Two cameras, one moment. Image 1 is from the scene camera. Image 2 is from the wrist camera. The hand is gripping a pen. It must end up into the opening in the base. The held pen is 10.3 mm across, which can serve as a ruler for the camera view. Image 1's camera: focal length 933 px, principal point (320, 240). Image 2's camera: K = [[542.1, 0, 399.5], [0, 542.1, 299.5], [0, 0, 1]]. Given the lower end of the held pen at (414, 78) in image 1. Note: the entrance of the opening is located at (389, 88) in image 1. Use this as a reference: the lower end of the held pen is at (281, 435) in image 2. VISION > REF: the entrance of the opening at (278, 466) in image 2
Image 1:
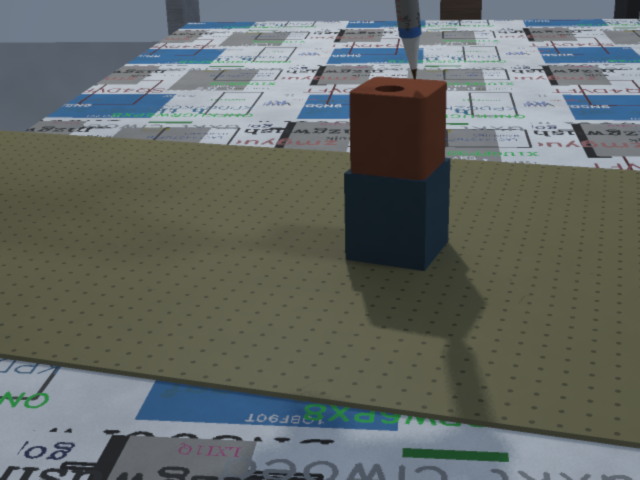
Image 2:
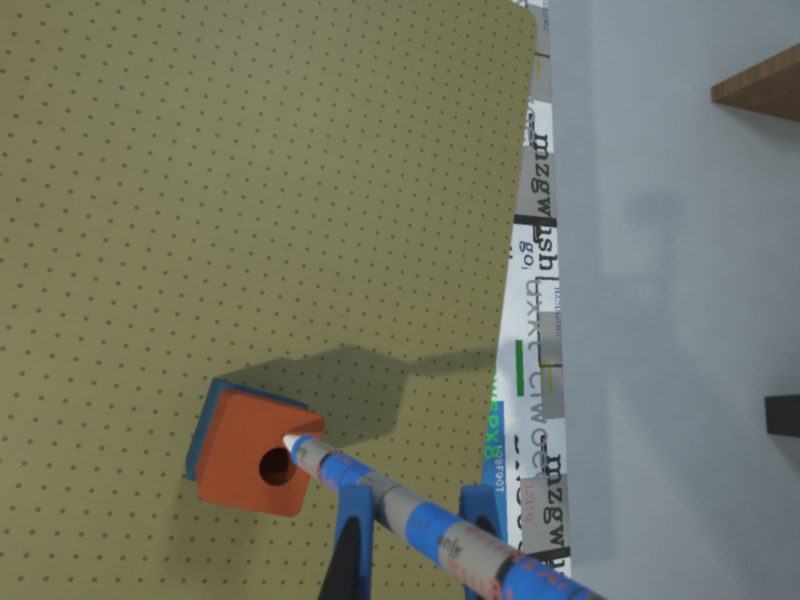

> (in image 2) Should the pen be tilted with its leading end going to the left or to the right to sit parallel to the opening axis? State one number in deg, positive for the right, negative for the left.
11
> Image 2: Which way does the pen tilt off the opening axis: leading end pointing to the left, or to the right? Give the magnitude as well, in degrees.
left, 11 degrees
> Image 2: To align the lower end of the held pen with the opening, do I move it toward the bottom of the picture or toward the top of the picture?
down
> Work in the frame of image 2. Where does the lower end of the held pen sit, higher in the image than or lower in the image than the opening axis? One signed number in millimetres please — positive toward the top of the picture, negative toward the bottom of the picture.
11.5
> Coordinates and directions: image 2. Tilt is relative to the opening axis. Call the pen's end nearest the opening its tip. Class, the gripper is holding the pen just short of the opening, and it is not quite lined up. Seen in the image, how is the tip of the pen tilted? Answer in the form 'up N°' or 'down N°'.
up 6°
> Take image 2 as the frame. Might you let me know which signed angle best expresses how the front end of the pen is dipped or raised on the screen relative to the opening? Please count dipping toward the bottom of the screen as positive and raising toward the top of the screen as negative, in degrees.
-6°
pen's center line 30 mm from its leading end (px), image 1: (408, 16)
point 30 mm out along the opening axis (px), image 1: (389, 23)
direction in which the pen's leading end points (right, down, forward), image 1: [0.15, 0.84, 0.52]
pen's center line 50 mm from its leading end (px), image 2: (347, 476)
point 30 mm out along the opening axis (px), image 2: (295, 484)
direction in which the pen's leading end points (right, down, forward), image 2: [-0.55, -0.02, 0.84]
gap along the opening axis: 4.7 mm
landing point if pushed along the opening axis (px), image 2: (279, 433)
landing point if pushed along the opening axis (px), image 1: (414, 88)
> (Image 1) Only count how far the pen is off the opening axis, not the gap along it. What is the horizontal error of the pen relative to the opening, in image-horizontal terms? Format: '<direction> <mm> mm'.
right 11.5 mm
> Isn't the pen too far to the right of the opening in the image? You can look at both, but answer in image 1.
Yes
